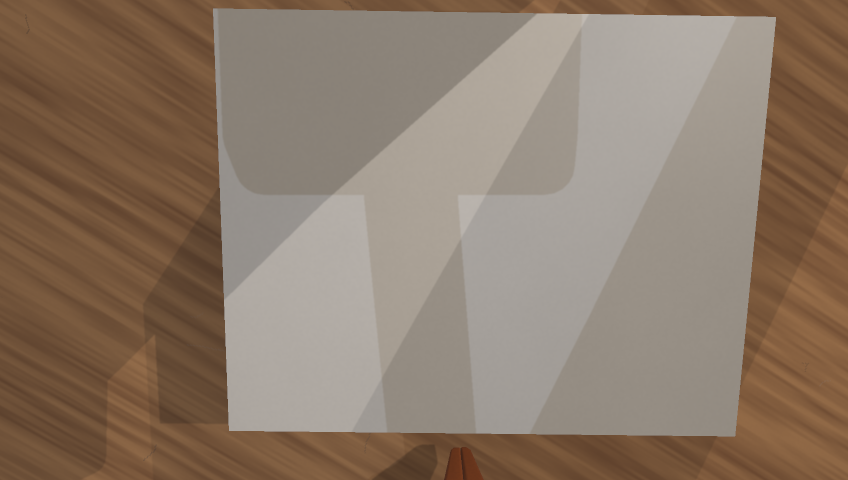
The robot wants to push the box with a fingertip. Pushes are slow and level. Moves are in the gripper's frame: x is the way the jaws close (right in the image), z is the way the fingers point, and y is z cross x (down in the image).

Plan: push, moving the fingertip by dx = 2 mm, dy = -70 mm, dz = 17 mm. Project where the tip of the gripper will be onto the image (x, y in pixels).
(466, 207)

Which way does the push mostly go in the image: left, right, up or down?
up

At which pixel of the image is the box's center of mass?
(473, 217)

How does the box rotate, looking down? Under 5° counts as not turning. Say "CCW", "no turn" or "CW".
no turn

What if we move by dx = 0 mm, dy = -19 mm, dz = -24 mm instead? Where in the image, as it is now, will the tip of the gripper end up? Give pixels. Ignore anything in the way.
(468, 466)

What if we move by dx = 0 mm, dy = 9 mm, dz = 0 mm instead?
(459, 478)
